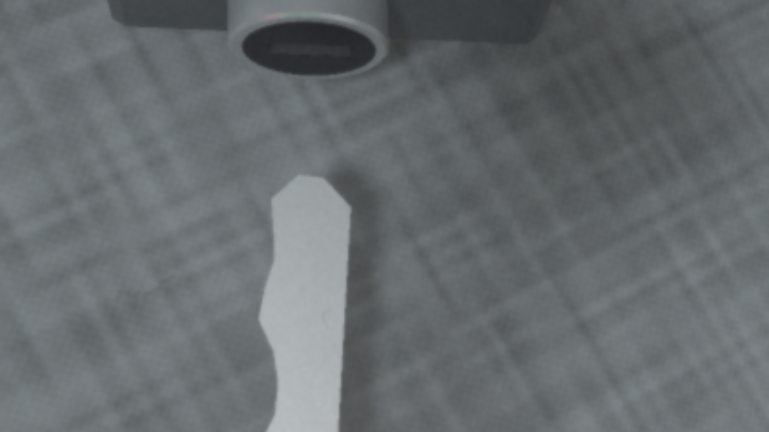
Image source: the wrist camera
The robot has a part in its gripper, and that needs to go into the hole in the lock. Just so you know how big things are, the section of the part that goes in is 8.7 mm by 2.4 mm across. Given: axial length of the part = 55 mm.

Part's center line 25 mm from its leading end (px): (295, 407)
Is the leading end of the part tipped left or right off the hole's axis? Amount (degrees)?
Right, 4°
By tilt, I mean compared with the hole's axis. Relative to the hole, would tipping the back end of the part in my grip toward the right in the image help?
Yes
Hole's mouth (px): (309, 49)
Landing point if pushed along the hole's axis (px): (307, 41)
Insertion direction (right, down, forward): [-0.08, -0.97, 0.22]
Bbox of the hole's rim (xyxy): [266, 42, 352, 56]
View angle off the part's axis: 70°
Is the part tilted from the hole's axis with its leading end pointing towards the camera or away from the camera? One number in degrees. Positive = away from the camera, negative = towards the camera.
+1
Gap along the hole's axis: 16 mm
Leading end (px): (310, 180)
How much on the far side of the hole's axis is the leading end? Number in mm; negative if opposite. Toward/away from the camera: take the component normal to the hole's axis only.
-2
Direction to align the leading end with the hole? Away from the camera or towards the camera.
Away
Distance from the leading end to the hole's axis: 2 mm
